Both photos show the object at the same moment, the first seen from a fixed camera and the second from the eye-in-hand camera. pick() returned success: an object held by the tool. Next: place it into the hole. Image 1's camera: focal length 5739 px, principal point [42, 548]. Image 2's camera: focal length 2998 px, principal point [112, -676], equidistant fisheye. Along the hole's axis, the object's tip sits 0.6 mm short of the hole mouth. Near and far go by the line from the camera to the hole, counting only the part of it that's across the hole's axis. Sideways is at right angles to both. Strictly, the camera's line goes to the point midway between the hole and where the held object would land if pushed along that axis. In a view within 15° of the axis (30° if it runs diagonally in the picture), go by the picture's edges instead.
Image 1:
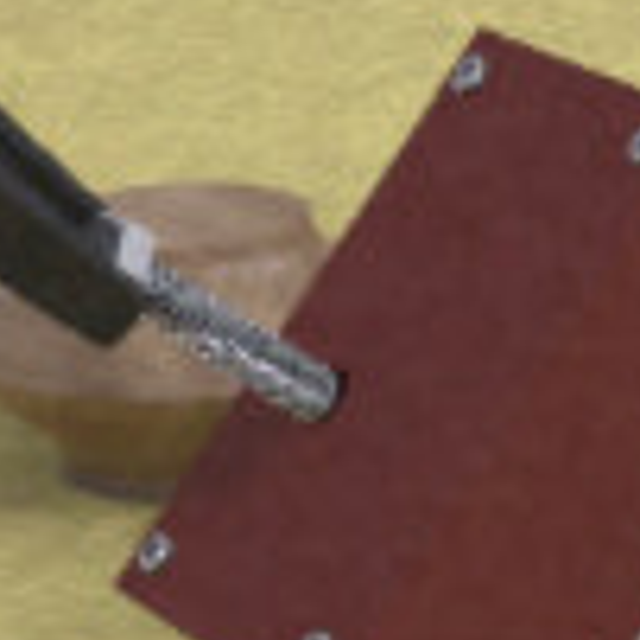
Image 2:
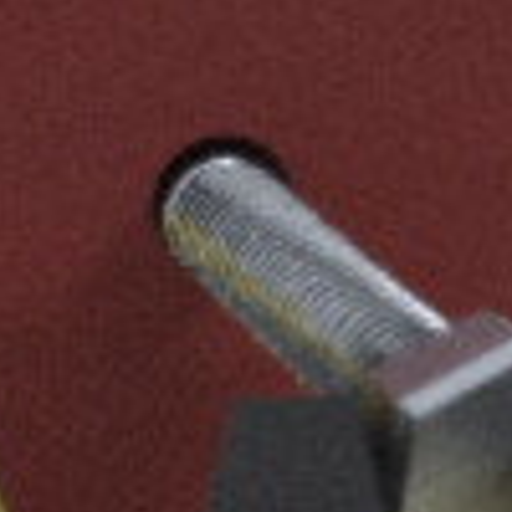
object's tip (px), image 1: [317, 395]
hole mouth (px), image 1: [323, 396]
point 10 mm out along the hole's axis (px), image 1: [256, 348]
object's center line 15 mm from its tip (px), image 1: [220, 335]
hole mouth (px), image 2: [223, 203]
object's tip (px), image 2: [219, 214]
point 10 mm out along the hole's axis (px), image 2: [261, 266]
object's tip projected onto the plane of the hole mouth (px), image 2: [217, 211]
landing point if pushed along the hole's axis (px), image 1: [320, 398]
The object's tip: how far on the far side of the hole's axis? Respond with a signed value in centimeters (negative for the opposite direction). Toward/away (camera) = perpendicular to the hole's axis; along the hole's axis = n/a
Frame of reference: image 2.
0.0
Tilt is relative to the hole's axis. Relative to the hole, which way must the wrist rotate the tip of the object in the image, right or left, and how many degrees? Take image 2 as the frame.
Right, 7 degrees
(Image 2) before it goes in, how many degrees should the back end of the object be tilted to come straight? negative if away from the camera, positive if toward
+5°
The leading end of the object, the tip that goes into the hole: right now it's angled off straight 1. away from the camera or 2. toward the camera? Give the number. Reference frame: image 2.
2
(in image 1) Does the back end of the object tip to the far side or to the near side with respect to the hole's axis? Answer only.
near side
